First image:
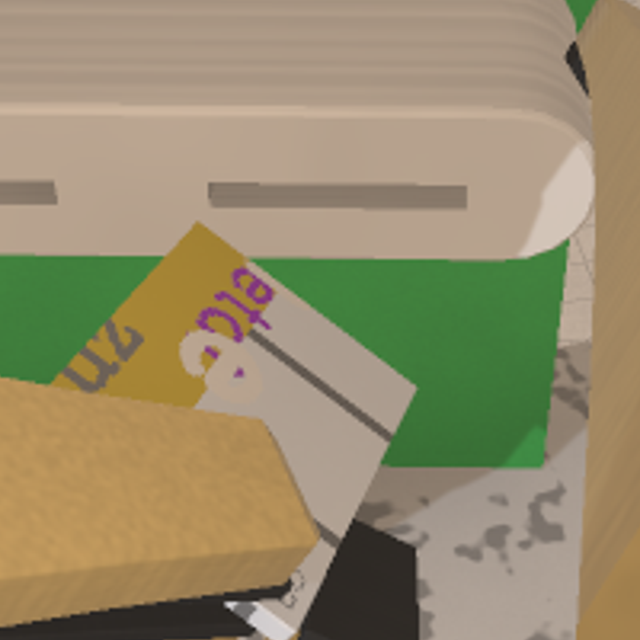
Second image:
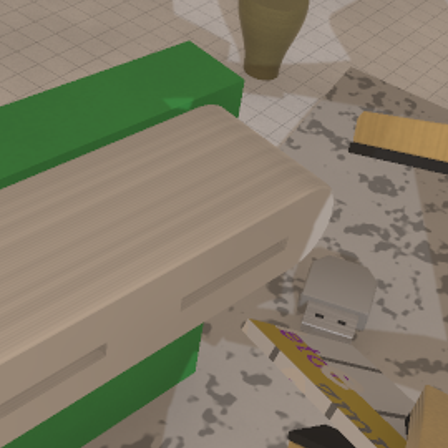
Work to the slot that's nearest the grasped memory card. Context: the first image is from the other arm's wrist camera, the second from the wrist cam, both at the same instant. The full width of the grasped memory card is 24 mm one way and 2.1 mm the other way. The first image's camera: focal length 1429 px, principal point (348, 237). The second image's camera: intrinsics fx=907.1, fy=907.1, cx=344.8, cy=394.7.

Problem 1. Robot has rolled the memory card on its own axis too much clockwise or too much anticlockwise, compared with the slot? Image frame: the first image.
clockwise

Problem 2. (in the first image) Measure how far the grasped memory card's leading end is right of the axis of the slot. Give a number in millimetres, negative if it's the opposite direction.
-2.5

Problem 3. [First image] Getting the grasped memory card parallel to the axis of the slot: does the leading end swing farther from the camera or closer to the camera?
closer

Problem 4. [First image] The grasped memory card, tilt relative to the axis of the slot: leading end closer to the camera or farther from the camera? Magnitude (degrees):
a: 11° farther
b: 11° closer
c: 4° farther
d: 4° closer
a

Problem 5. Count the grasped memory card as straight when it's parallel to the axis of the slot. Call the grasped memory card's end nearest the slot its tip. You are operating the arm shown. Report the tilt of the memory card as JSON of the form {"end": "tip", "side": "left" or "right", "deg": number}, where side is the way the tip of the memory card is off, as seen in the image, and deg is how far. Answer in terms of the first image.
{"end": "tip", "side": "right", "deg": 17}

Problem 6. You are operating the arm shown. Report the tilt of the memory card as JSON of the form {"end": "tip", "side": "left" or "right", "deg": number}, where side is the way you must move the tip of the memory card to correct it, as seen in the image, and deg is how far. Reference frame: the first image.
{"end": "tip", "side": "left", "deg": 17}
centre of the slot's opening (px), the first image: (337, 196)
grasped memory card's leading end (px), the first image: (302, 310)
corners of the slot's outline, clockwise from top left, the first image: (207, 182), (467, 185), (466, 209), (209, 207)
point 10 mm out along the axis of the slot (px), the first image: (333, 264)
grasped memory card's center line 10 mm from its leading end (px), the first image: (262, 370)
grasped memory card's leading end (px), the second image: (299, 337)
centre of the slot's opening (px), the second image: (236, 272)
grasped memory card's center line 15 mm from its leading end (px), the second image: (355, 391)
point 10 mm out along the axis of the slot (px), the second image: (281, 307)
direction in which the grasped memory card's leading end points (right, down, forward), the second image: [-0.58, -0.57, 0.58]
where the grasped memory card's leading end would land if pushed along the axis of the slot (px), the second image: (225, 278)
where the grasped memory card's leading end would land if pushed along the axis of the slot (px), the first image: (311, 195)

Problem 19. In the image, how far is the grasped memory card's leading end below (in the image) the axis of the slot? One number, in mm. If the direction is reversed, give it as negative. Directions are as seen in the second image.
1.9

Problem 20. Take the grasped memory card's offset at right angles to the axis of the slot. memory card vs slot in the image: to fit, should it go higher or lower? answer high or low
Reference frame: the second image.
high
